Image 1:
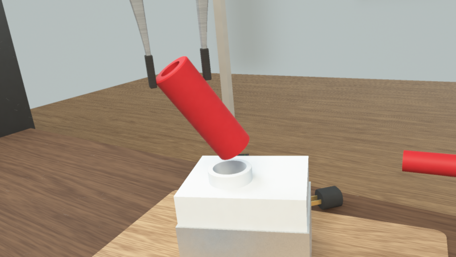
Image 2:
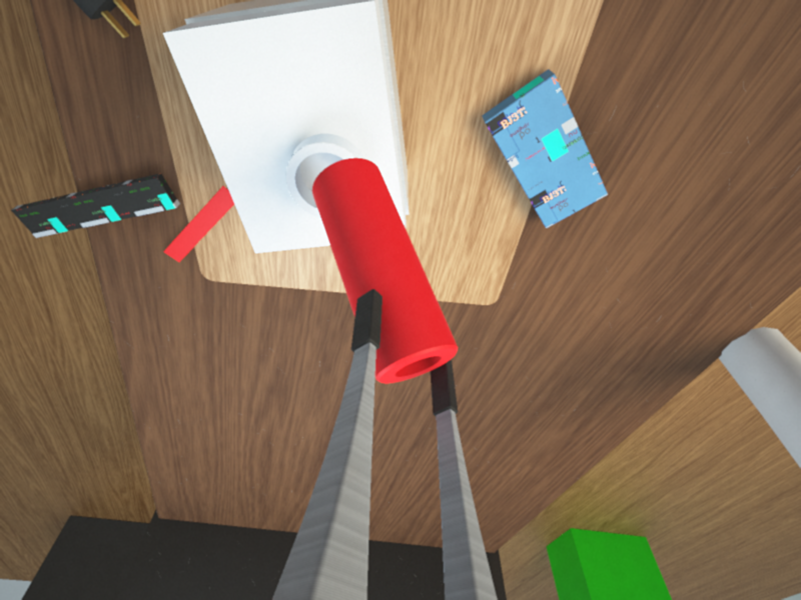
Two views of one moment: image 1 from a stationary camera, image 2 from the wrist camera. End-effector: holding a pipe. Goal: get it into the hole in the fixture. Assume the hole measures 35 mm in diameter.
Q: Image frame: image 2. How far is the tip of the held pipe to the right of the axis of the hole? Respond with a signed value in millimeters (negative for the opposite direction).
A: 10.4

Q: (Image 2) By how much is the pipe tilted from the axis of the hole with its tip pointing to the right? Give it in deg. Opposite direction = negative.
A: -27

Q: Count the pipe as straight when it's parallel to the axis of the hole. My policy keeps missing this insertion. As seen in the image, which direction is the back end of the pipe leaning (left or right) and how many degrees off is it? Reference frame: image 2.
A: Right, 27 degrees

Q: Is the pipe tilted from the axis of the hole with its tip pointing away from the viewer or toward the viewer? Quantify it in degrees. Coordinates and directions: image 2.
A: Toward, 18 degrees

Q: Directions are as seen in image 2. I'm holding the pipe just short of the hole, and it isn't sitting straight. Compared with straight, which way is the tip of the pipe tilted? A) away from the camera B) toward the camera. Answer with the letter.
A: B

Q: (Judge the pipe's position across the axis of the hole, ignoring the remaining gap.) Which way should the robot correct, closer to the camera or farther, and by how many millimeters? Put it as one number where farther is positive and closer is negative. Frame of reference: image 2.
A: +17.2 mm

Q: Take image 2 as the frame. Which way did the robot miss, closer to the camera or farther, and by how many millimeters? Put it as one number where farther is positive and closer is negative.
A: -17.2 mm
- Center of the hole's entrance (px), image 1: [229, 167]
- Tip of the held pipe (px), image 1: [234, 146]
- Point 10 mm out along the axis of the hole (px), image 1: [228, 158]
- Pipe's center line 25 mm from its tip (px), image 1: [219, 127]
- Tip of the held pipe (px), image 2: [347, 184]
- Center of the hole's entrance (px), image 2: [326, 183]
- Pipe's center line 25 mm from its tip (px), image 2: [363, 225]
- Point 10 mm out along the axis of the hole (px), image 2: [324, 191]
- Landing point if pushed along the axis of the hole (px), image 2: [352, 161]
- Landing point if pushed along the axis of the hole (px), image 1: [236, 174]
